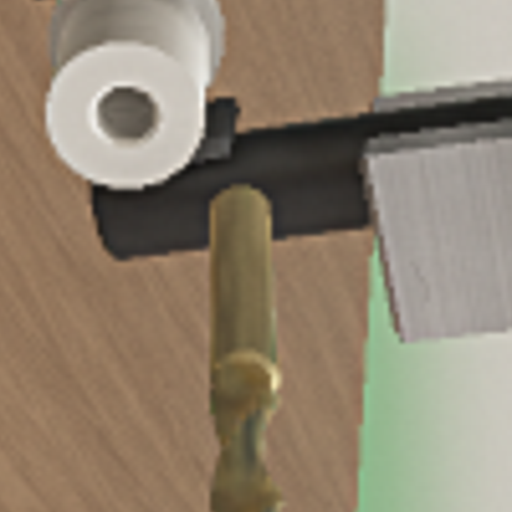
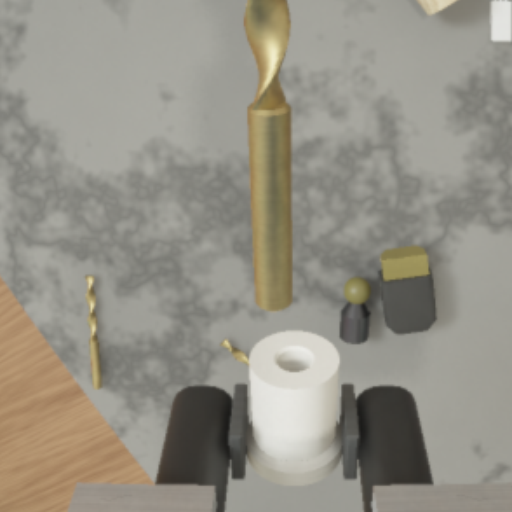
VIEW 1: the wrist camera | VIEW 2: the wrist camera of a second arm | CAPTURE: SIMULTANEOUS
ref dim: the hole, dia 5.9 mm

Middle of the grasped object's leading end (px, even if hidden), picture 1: (239, 210)
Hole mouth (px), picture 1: (125, 116)
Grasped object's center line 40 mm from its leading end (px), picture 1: (246, 458)
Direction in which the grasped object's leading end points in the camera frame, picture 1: [-0.02, -0.55, 0.84]
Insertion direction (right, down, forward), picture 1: [0.00, -0.55, 0.84]
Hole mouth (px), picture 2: (294, 358)
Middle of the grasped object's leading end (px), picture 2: (274, 302)
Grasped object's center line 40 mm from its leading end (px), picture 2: (267, 19)
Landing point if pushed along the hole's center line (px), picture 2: (276, 403)
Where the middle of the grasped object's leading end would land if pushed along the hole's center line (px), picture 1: (241, 121)
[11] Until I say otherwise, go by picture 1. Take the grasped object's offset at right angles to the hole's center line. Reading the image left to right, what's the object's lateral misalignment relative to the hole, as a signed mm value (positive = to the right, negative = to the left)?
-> +11.2 mm
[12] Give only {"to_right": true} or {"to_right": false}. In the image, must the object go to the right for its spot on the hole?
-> {"to_right": false}
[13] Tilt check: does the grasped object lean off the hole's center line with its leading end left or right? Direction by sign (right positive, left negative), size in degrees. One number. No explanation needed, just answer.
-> -1
